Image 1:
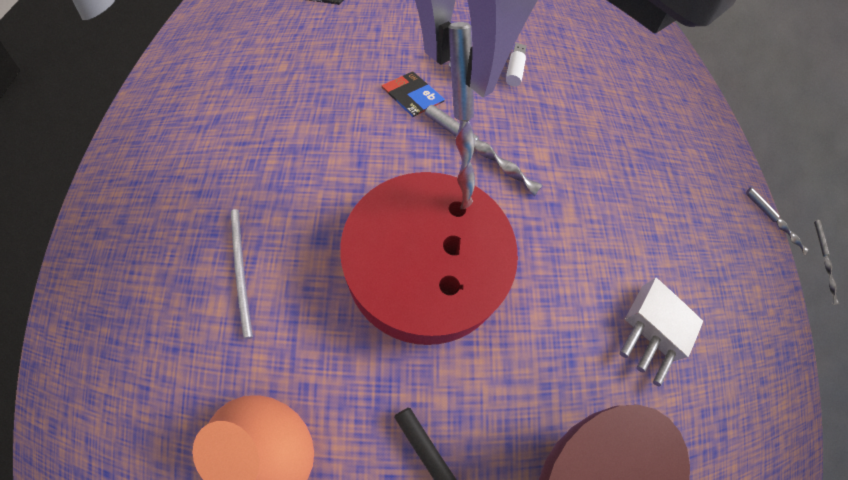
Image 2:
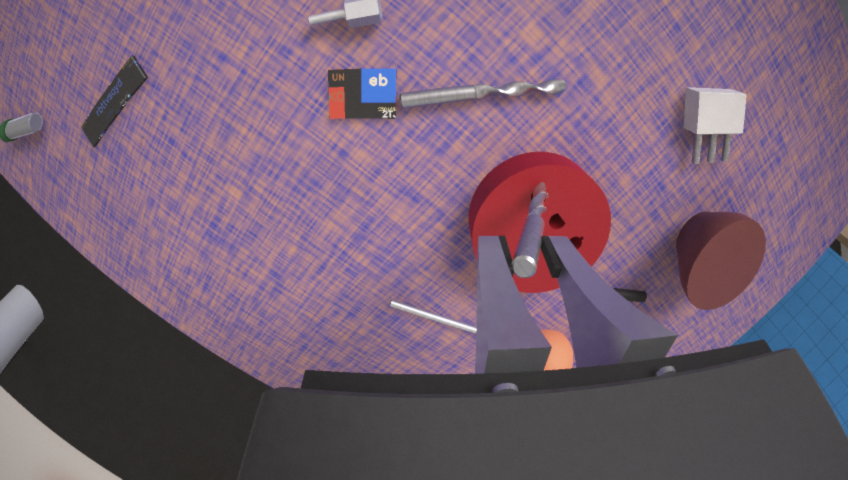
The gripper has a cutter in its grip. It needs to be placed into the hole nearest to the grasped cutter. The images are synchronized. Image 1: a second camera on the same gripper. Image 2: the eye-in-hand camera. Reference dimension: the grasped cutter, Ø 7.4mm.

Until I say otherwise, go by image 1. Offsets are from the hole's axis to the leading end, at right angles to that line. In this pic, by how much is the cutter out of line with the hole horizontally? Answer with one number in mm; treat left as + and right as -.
-3.2 mm
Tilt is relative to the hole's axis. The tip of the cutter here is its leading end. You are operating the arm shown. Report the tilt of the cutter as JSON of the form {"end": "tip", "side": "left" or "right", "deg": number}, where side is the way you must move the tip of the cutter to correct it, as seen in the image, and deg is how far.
{"end": "tip", "side": "left", "deg": 14}
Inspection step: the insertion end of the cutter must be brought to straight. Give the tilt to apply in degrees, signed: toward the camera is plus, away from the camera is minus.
-15°
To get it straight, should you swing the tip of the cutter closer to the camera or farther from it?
farther
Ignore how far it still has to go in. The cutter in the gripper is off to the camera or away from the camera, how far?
Away from the camera, 3.1 mm.
